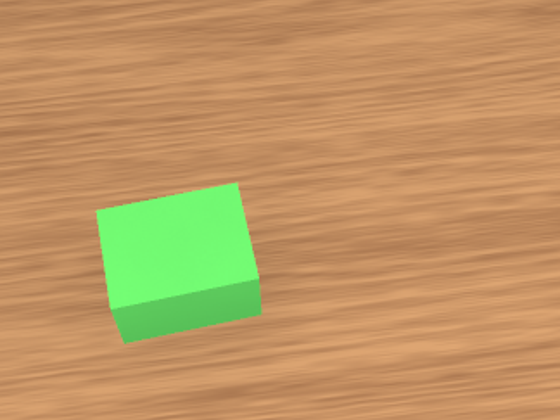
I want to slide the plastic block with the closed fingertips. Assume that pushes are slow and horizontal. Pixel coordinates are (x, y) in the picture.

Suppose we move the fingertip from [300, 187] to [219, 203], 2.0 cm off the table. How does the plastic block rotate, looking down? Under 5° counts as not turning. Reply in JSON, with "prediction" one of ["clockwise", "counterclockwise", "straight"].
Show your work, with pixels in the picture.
In the picture, it goes mostly left.
The center of mass is at [180, 263]. Projected to the push's height, it's at [178, 253].
The push's line passes above the center of mass.
Pushing left, above the center of mass, turns it counterclockwise.
Answer: {"prediction": "counterclockwise"}
